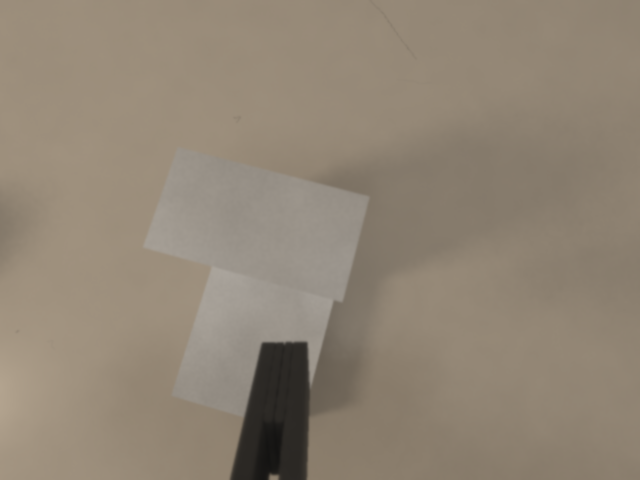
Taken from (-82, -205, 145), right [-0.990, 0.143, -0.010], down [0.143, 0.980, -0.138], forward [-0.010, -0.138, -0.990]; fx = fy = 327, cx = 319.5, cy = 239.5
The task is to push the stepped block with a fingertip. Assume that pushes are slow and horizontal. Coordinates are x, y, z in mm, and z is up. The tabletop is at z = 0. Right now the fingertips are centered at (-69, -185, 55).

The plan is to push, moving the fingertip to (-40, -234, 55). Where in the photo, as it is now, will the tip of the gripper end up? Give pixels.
(160, 204)

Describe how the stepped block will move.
It slides, and turns clockwise by about 15° (seen from above).

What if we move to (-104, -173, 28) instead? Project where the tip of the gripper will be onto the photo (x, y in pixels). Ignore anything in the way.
(401, 369)

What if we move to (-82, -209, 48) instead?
(323, 271)
